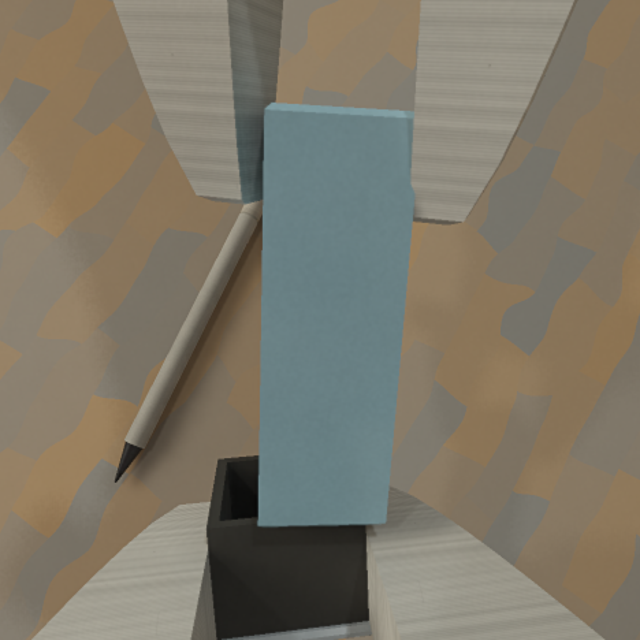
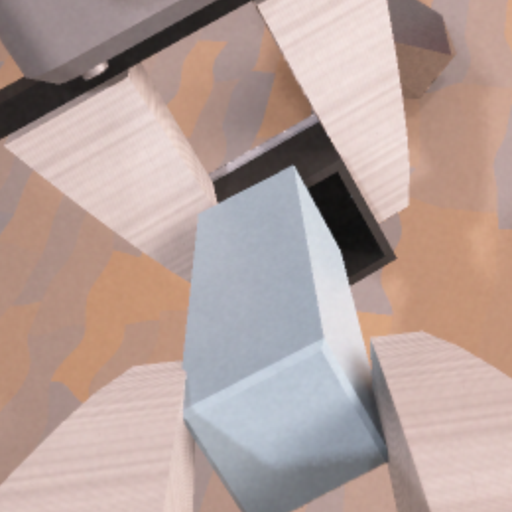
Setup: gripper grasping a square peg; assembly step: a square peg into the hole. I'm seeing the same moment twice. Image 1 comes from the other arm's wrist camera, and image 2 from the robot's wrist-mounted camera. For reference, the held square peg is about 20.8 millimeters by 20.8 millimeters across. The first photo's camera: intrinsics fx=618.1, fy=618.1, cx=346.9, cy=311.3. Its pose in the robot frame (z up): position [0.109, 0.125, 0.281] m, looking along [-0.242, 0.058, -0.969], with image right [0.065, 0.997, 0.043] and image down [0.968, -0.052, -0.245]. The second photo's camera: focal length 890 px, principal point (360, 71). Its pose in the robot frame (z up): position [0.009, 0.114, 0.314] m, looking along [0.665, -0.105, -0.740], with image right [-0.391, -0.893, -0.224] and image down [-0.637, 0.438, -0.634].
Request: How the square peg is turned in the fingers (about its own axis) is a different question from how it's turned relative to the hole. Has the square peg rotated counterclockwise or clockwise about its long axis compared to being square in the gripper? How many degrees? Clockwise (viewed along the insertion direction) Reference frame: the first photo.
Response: Counterclockwise, 23°
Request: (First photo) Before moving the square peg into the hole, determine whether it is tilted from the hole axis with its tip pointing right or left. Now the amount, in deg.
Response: Left, 5°
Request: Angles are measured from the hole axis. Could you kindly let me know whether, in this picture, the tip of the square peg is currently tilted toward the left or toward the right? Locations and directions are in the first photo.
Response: The tip is tilted toward the left.
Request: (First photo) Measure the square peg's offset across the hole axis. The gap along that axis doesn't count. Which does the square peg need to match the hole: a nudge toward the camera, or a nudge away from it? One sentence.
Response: It needs a nudge away from the camera.
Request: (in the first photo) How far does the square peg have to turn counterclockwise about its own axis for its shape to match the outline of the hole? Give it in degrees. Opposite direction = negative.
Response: 1
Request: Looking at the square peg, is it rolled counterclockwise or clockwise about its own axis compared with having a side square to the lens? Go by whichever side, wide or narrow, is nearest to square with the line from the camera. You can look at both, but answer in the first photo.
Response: Counterclockwise
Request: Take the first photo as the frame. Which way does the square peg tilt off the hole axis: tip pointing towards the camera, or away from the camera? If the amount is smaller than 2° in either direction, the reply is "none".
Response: Away
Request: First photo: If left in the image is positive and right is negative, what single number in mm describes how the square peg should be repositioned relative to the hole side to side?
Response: +6 mm
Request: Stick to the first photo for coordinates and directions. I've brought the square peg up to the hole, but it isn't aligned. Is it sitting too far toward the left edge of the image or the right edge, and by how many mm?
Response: The right edge, 6 mm
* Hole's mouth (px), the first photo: (284, 483)
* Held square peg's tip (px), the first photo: (318, 492)
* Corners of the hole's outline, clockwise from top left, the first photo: (227, 462), (337, 452), (352, 507), (219, 521)
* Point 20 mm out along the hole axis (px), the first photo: (277, 383)
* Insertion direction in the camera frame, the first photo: [0.04, 0.98, 0.21]
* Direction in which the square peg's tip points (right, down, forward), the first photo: [-0.06, 0.95, 0.30]
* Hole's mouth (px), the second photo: (313, 243)
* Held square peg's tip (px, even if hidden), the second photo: (270, 230)
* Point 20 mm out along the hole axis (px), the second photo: (335, 294)
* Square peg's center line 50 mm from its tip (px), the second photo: (282, 373)
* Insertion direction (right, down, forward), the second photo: [-0.25, -0.29, 0.92]
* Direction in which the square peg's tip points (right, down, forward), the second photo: [-0.13, -0.24, 0.96]
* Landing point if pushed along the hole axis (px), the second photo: (268, 226)
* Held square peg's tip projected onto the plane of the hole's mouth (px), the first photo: (318, 502)
